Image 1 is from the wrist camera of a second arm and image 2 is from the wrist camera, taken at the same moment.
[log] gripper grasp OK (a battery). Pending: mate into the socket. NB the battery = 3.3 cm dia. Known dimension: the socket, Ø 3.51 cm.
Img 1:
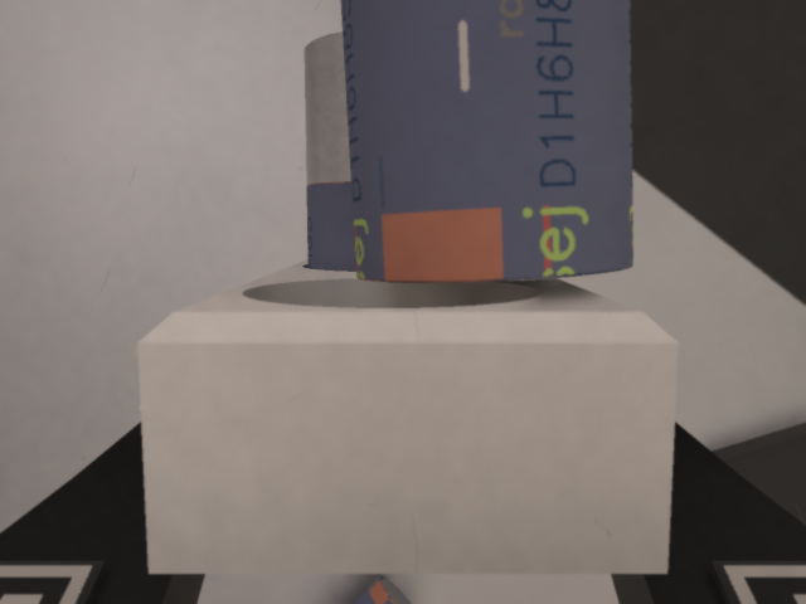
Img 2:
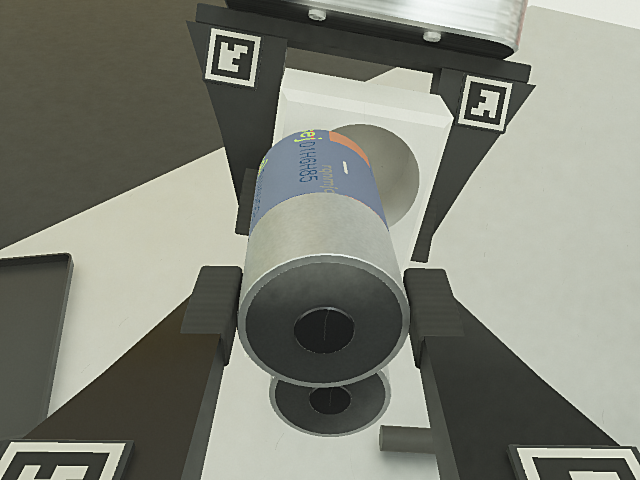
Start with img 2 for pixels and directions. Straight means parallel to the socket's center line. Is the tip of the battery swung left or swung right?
It's swung left.

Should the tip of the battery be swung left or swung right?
It should be swung right.

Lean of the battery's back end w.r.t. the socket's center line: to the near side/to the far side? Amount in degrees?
1 degree to the far side

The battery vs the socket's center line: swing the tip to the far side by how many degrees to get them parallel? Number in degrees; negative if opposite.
+1

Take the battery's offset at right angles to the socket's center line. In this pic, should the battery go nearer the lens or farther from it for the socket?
Farther

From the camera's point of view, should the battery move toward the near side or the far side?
Toward the far side.
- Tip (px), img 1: (491, 272)
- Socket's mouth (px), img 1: (392, 289)
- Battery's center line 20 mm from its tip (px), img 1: (485, 104)
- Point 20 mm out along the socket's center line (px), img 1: (391, 119)
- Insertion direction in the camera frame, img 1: [0.00, 0.99, 0.12]
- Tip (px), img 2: (315, 184)
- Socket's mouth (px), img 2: (358, 183)
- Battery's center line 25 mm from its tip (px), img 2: (318, 229)
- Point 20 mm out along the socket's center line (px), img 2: (362, 216)
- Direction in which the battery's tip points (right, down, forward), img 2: [-0.04, -0.53, 0.85]
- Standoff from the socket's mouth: 2 mm
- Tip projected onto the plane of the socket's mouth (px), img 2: (315, 181)
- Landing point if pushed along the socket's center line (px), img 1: (491, 288)

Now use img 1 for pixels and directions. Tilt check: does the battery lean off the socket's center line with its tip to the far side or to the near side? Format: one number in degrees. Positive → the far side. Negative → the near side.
-1

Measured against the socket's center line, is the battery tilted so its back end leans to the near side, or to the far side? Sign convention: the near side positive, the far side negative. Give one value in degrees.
-1
